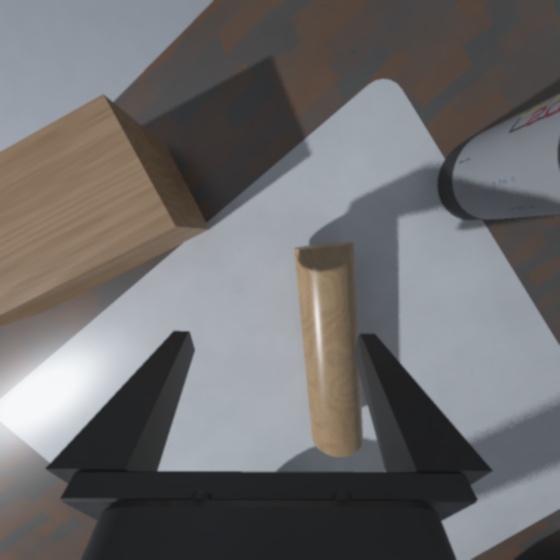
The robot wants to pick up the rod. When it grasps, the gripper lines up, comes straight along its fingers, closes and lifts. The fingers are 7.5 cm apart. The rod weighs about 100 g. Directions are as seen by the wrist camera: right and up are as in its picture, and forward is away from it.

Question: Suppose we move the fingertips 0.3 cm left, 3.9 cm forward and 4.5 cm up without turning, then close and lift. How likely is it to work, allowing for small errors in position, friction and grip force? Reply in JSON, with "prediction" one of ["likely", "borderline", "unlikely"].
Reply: {"prediction": "unlikely"}
